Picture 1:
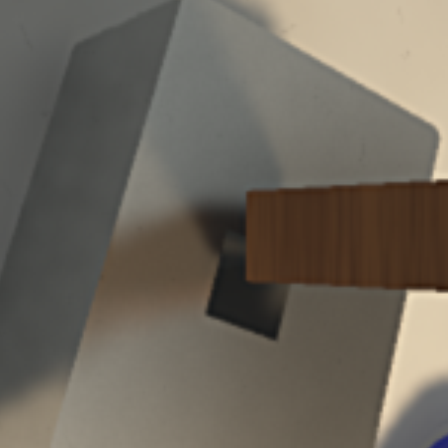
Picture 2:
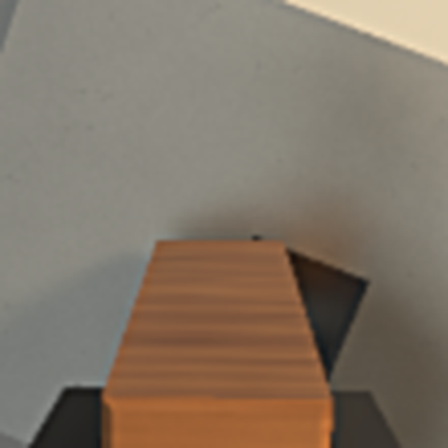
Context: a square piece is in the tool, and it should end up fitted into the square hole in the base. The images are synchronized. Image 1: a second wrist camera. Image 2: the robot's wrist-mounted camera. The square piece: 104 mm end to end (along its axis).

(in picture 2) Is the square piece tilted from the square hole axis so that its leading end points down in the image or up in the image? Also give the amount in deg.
up, 2°

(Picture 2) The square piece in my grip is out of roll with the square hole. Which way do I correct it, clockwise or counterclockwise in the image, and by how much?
Clockwise, by 20°.

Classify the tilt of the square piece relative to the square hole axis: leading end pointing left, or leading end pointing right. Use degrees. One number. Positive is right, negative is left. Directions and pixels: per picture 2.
-5

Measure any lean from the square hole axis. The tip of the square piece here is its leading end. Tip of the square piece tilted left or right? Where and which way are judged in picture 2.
Left

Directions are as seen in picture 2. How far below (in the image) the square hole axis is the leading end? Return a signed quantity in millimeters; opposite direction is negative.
-3
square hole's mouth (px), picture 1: [252, 285]
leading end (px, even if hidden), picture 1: [280, 235]
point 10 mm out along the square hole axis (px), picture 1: [281, 283]
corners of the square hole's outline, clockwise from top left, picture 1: [227, 228], [297, 258], [276, 341], [204, 314]
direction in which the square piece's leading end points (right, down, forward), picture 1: [-0.64, 0.00, 0.77]
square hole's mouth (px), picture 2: [287, 316]
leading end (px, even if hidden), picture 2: [218, 302]
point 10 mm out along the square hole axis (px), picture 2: [284, 325]
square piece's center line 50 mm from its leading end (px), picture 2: [216, 372]
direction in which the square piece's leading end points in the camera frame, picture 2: [0.08, -0.27, 0.96]
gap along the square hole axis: 7 mm
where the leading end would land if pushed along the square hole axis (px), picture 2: [222, 296]
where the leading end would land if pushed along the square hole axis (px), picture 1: [260, 238]
